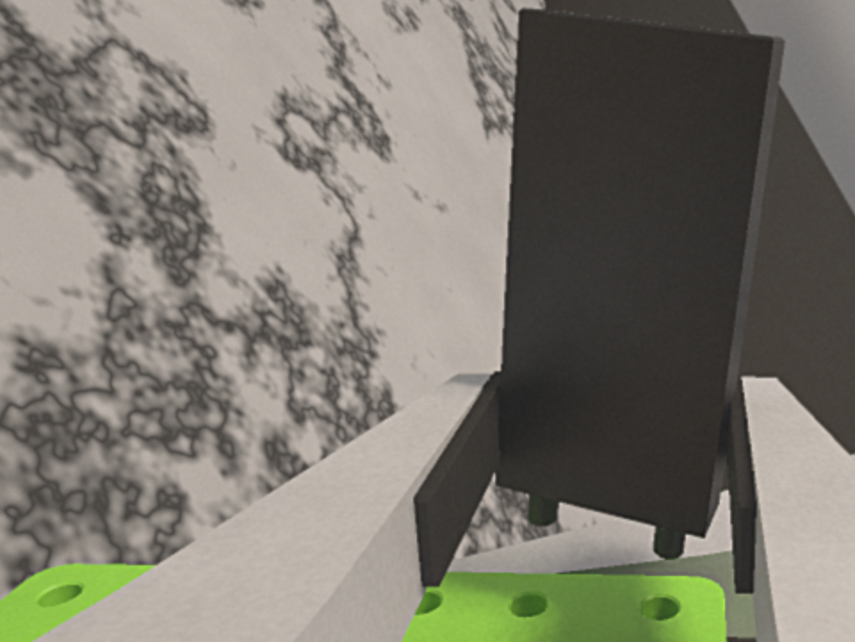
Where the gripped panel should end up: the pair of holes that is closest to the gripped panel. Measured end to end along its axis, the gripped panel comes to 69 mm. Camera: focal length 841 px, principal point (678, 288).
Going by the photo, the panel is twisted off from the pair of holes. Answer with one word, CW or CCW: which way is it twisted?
CW

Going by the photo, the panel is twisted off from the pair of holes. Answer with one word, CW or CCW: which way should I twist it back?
CCW

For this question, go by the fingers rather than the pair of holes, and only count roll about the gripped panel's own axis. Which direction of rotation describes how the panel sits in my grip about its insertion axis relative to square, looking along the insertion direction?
Clockwise

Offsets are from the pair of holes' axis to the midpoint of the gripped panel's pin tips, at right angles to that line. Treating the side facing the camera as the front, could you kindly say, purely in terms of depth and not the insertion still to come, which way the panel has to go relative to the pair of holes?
Toward the front

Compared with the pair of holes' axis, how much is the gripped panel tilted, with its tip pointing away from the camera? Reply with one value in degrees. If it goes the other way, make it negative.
2
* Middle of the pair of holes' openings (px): (594, 605)
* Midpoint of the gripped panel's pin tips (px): (604, 536)
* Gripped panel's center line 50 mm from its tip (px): (637, 186)
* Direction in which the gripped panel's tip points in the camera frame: [-0.11, 0.95, 0.30]
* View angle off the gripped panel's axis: 56°
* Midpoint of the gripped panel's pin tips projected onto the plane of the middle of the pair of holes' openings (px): (605, 599)
